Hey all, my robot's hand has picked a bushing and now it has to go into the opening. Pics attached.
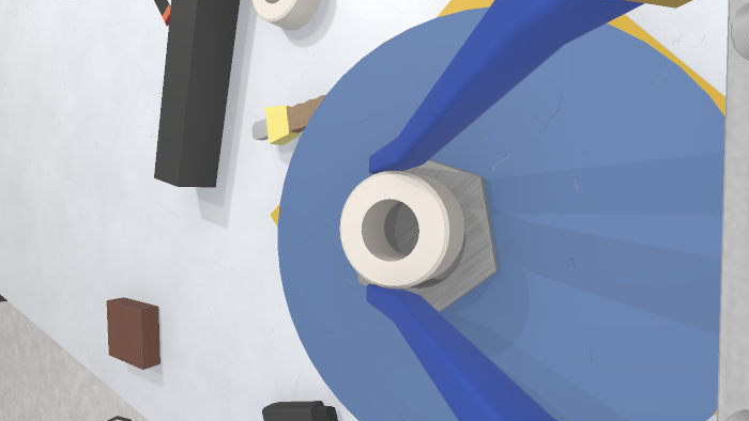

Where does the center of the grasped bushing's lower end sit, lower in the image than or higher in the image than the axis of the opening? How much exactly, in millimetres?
Higher, 2.6 mm

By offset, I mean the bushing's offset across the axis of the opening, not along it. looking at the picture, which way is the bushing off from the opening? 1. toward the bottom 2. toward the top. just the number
2

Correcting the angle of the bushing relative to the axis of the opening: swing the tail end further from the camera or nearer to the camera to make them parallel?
Further

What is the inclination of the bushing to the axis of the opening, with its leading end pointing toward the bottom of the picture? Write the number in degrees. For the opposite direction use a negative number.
0
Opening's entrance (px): (413, 235)
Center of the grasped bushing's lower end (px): (410, 228)
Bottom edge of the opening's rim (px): (420, 288)
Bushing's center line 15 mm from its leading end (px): (392, 229)
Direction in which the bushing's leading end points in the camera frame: [0.54, -0.05, 0.84]
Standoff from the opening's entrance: 1.9 mm
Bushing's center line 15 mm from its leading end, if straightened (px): (389, 230)
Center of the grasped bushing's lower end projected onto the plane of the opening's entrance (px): (412, 227)
